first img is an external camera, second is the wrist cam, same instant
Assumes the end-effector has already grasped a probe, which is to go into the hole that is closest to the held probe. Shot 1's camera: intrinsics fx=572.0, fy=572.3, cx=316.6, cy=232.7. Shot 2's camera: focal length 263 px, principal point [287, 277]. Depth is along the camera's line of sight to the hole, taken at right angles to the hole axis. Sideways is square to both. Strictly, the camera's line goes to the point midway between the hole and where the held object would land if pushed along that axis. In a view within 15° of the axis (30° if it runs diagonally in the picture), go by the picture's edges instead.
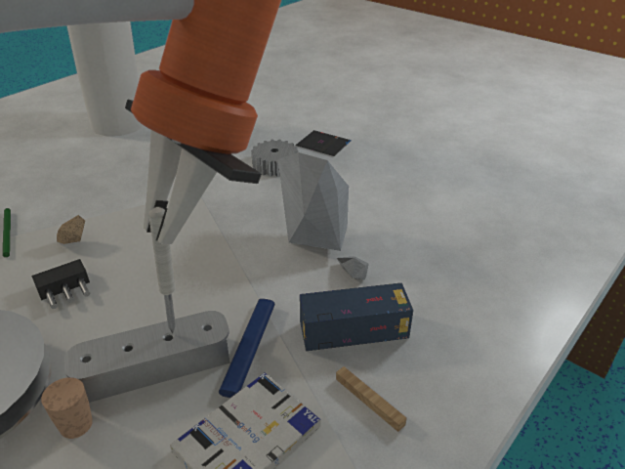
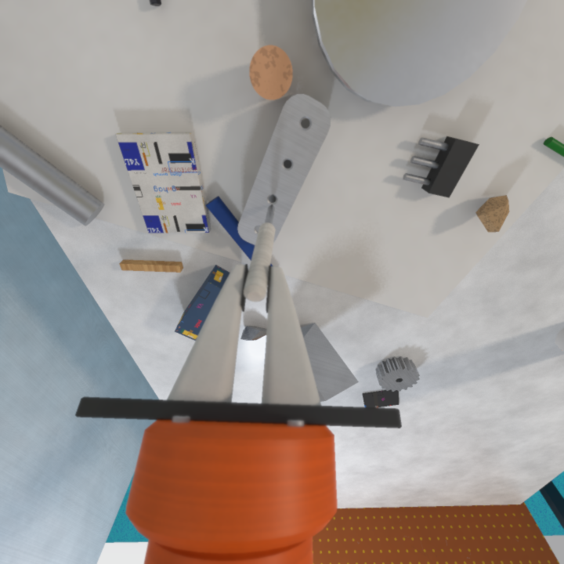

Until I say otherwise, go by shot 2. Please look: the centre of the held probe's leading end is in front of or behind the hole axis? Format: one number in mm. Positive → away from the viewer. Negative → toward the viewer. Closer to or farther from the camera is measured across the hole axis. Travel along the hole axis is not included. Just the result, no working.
3.3

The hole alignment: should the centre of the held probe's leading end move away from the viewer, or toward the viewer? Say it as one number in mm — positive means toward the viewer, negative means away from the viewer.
3.3

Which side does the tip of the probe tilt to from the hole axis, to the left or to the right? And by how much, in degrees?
Right, 1°

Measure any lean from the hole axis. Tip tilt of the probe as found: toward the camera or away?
As found, the tip is tilted 3° toward the camera.

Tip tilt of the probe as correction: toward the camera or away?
As correction, the tip should be tilted 3° away from the camera.
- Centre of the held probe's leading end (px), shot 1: [172, 333]
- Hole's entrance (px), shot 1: [168, 336]
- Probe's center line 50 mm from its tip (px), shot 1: [165, 275]
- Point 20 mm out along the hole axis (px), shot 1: [163, 315]
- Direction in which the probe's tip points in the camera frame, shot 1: [-0.06, 0.80, 0.59]
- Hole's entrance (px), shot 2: [272, 199]
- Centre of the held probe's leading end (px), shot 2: [272, 204]
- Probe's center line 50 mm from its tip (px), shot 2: [265, 239]
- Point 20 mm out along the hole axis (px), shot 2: [270, 209]
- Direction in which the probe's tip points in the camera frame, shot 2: [0.03, -0.61, 0.79]
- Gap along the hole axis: 1.1 mm
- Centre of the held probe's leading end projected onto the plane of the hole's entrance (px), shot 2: [272, 204]
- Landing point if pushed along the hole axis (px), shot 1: [172, 334]
